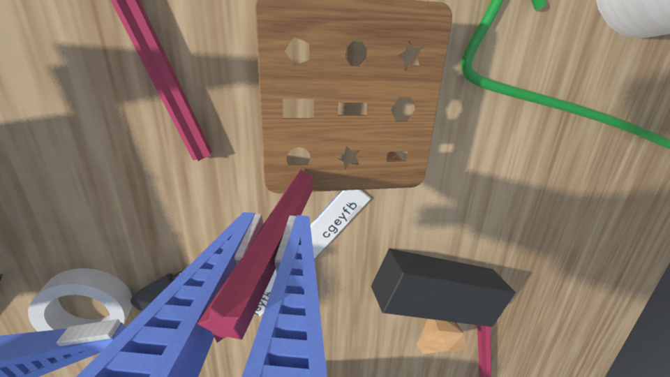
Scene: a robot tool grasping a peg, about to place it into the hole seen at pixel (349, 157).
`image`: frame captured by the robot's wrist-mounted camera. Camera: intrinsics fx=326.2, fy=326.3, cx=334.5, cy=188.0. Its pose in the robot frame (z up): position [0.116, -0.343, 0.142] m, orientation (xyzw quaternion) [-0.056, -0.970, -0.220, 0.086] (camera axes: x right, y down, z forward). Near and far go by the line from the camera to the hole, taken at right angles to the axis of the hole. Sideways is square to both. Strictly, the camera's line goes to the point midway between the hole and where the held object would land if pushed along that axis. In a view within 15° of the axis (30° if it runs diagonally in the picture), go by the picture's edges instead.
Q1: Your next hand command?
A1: Tilt the peg's tail end 16 degrees right and 9 degrees farther from the camera, pivoting on its tip. Move the peg 21.5 mm right. Then slide it straight in.

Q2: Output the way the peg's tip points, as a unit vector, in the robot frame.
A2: [-0.31, 0.06, -0.95]

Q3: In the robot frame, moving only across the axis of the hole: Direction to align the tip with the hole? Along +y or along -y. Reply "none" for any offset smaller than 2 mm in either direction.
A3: -y

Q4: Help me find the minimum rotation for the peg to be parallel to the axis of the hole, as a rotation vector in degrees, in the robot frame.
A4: [-3, -18, 0]

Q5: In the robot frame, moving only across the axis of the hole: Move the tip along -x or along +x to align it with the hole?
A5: -x
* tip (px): [304, 179]
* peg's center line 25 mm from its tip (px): [290, 205]
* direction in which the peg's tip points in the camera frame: [0.13, -0.39, 0.91]
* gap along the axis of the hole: 1.6 mm
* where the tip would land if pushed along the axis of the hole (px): [304, 178]
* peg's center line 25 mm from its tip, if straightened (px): [312, 207]
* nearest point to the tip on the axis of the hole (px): [350, 159]
